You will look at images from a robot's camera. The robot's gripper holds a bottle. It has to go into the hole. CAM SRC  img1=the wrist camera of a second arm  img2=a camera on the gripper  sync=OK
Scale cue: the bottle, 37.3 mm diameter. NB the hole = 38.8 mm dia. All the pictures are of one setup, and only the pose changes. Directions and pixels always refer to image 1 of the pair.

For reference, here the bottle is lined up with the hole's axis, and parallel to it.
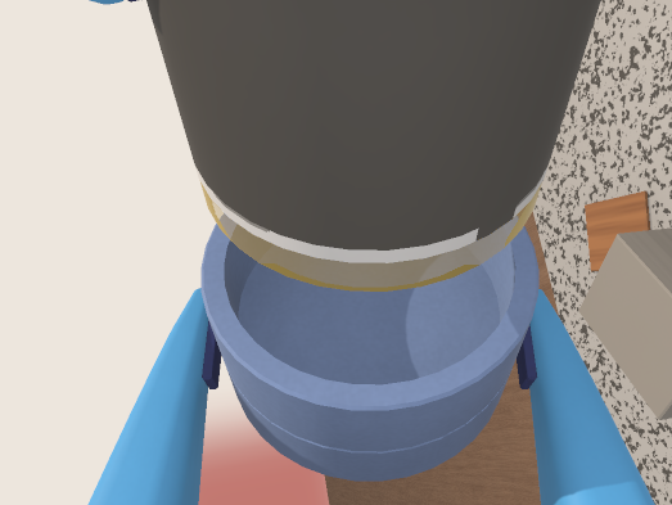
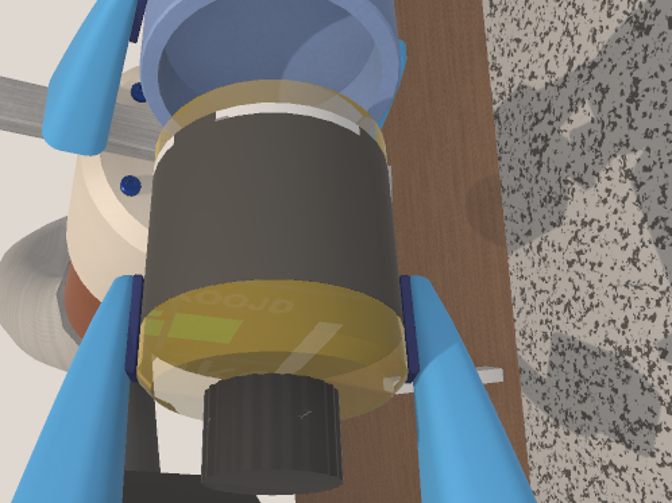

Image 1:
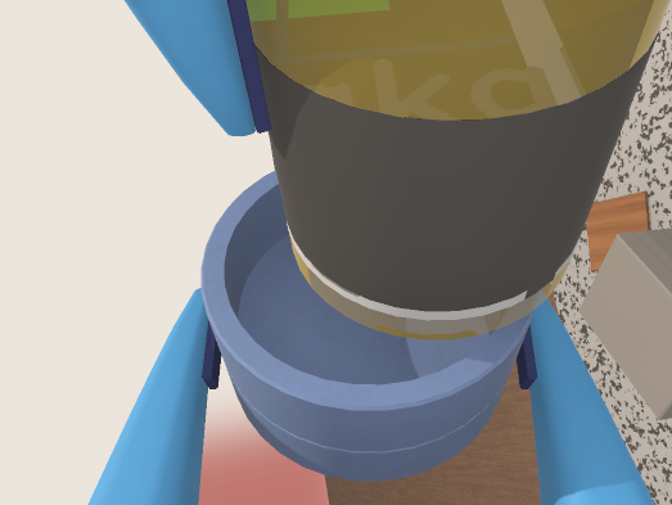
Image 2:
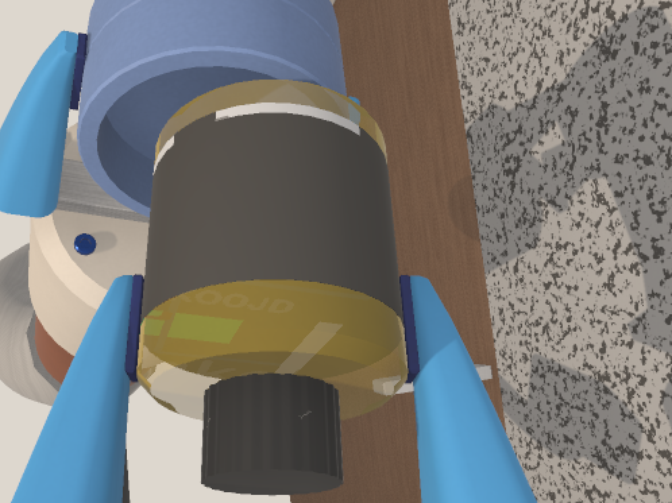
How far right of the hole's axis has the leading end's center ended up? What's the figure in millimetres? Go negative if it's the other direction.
8
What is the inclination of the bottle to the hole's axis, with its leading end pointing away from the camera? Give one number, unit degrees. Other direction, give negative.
1
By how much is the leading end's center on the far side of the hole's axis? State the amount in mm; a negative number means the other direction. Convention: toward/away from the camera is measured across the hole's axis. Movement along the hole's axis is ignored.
4
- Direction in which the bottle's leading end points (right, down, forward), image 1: [0.05, 0.57, 0.82]
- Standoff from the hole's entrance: 1 mm

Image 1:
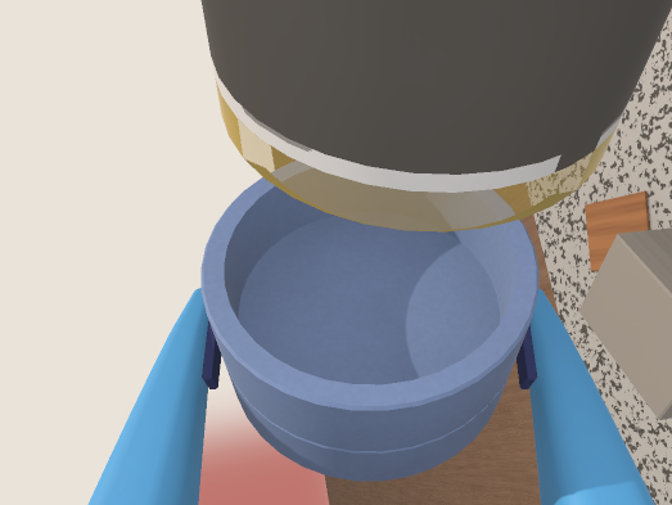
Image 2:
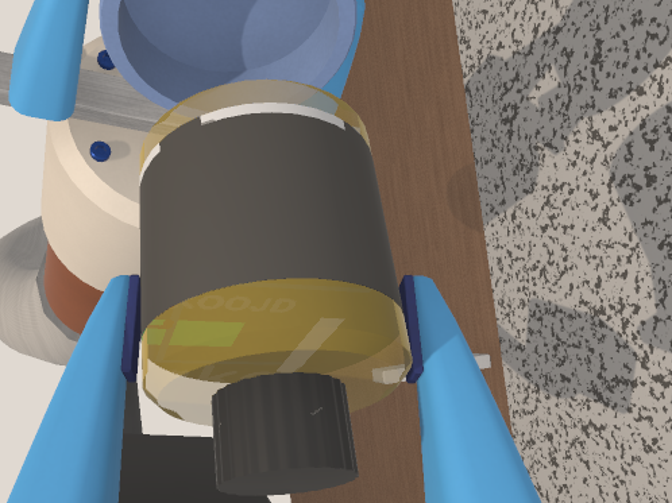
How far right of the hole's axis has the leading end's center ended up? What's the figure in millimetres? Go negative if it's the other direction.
4
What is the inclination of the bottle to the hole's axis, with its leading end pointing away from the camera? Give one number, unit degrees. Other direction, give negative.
-1
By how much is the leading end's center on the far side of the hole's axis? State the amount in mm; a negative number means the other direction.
-1
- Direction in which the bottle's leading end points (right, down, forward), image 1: [-0.03, 0.59, 0.81]
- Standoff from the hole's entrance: 24 mm

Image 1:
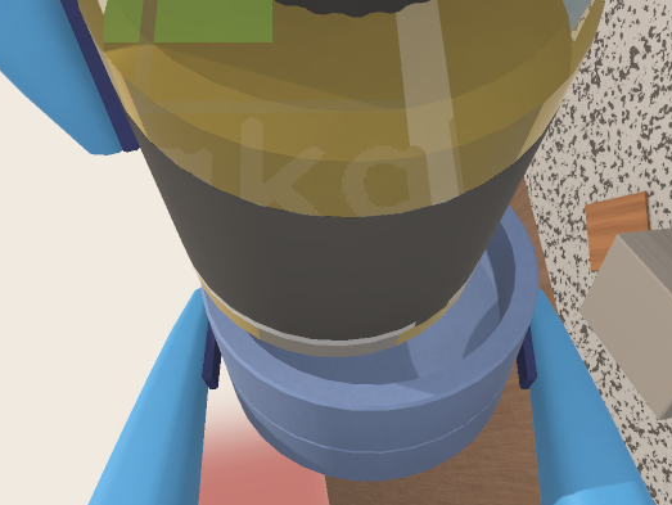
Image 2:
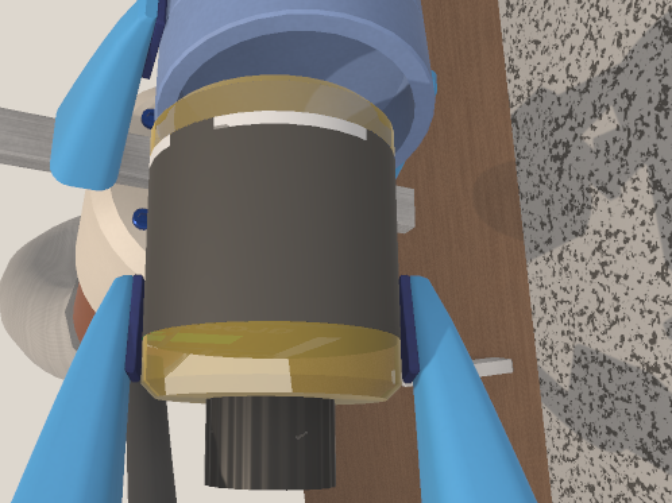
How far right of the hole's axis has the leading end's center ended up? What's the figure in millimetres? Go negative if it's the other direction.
-4
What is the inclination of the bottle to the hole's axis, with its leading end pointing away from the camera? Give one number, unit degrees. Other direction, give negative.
13
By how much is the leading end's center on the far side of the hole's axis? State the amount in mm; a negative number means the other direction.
2
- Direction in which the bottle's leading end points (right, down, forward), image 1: [-0.05, 0.38, 0.92]
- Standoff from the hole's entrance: 4 mm

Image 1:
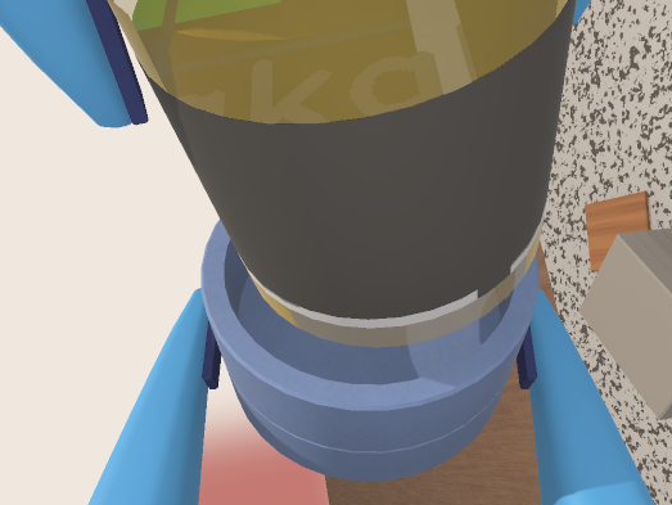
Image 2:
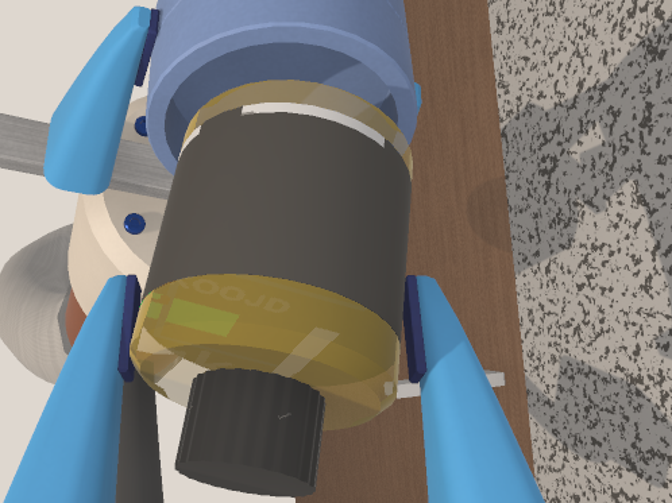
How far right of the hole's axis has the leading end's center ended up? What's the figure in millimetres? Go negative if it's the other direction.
3
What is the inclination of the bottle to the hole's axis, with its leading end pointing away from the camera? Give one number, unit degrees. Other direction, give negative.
3
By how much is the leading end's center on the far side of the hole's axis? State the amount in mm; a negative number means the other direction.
1
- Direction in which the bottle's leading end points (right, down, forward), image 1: [0.16, 0.54, 0.83]
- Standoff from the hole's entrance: 5 mm

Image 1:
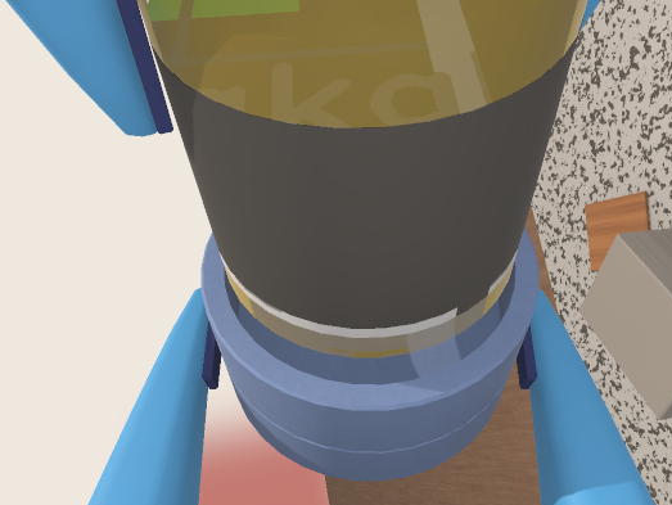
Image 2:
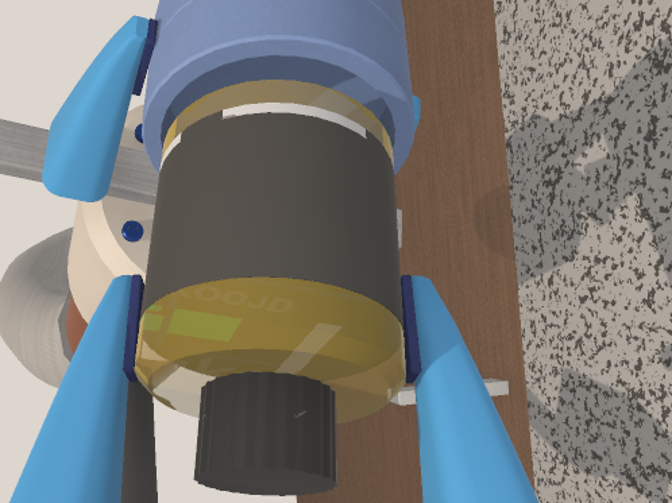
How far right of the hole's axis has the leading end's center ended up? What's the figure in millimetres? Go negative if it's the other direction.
0
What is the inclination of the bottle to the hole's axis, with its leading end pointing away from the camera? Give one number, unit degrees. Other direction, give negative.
0
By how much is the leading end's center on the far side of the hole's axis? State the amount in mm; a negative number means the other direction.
0
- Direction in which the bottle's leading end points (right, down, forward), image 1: [0.03, 0.58, 0.81]
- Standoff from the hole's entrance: 2 mm
